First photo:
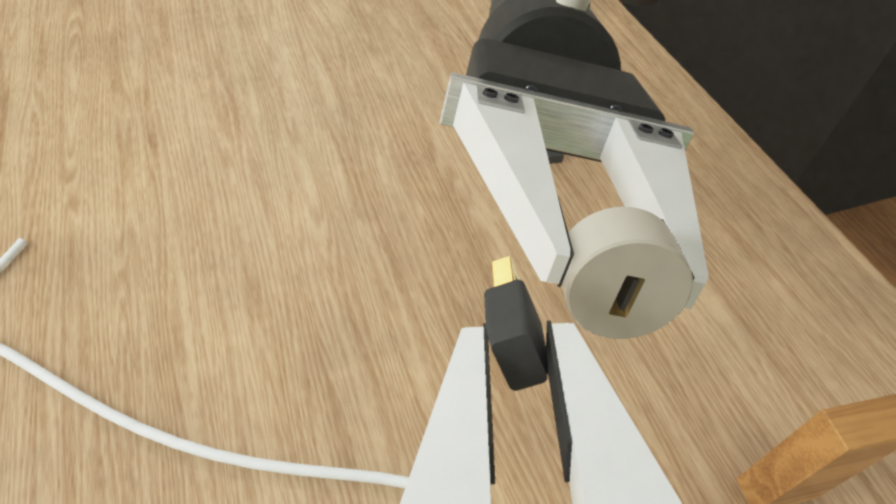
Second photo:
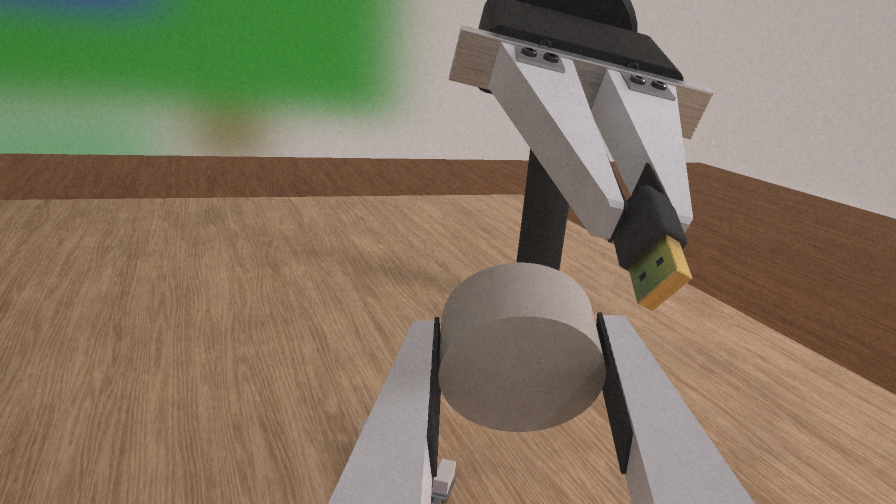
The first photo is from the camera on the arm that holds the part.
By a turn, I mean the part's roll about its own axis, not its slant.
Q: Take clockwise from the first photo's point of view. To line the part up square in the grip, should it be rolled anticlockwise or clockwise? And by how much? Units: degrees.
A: clockwise, 19°

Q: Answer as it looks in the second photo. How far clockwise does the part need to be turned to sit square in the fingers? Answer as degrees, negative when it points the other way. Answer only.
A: -19

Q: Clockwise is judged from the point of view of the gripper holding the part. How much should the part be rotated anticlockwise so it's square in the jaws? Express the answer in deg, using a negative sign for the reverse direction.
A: -19

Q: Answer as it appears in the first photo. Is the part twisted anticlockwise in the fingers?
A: yes
